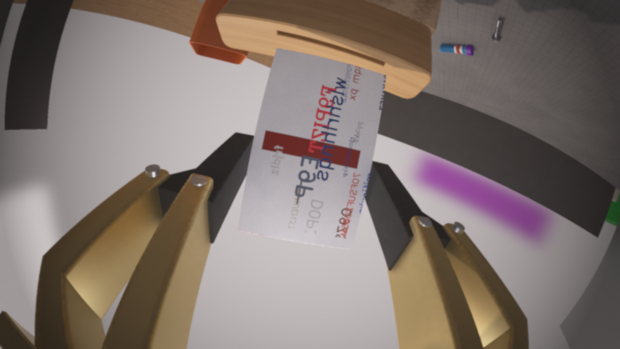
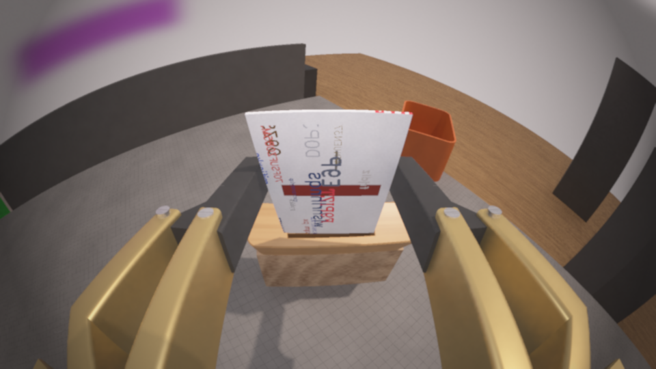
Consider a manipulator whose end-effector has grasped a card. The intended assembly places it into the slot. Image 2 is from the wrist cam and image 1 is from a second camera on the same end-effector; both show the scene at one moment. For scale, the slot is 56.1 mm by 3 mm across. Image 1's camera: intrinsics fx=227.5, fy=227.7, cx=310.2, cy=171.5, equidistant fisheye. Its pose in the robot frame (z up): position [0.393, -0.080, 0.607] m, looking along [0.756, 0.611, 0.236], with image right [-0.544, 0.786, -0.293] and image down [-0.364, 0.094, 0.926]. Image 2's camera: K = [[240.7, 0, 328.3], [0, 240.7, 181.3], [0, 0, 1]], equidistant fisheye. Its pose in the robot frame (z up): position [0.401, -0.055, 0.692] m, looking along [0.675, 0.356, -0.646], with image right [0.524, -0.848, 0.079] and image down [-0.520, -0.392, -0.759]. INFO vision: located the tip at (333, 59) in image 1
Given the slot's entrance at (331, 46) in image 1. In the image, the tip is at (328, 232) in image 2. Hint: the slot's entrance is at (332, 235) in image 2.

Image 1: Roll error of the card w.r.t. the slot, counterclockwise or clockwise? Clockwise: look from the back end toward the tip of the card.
clockwise
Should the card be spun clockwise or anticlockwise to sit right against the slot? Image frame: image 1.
anticlockwise
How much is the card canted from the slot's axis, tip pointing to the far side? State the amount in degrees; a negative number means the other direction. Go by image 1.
-13
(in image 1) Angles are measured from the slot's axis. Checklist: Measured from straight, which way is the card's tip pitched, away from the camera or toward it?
The tip is pitched 13° toward the camera.
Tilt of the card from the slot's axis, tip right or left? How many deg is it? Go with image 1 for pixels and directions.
left, 6°
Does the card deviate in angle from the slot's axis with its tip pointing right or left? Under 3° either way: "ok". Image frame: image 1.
left
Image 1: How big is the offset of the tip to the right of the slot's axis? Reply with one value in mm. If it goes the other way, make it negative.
3.1
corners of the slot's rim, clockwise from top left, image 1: (276, 30), (385, 63), (383, 66), (277, 34)
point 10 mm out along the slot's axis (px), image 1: (326, 60)
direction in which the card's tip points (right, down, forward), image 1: [0.20, -0.98, -0.04]
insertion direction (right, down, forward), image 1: [0.28, -0.94, 0.20]
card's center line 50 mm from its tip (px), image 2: (328, 181)
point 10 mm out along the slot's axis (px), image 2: (334, 231)
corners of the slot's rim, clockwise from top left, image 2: (287, 233), (374, 231), (375, 235), (287, 238)
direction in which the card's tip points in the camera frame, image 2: [0.00, 0.61, 0.79]
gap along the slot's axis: 8.6 mm
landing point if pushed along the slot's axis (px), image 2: (327, 235)
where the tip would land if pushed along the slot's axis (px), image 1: (337, 47)
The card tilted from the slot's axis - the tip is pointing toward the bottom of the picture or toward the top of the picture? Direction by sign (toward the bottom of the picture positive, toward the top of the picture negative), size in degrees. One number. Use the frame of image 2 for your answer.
13
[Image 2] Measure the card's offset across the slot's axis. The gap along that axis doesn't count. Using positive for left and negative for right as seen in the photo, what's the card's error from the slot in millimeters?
+3.1 mm
